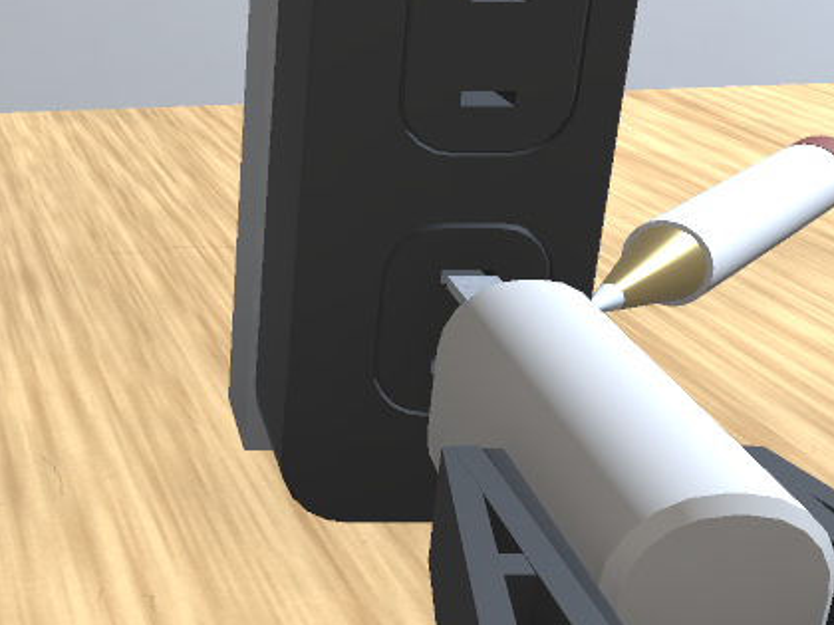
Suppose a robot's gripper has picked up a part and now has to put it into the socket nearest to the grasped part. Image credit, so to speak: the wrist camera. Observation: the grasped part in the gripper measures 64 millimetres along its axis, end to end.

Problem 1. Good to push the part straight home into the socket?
Yes. It's lined up and straight, so push it straight in.
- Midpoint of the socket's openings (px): (462, 322)
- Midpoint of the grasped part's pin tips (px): (465, 325)
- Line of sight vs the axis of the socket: 29.7°
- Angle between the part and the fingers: 0.0°
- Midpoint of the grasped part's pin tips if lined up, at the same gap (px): (464, 325)
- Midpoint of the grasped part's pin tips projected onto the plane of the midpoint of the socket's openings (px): (462, 322)
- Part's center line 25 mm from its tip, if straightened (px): (537, 418)
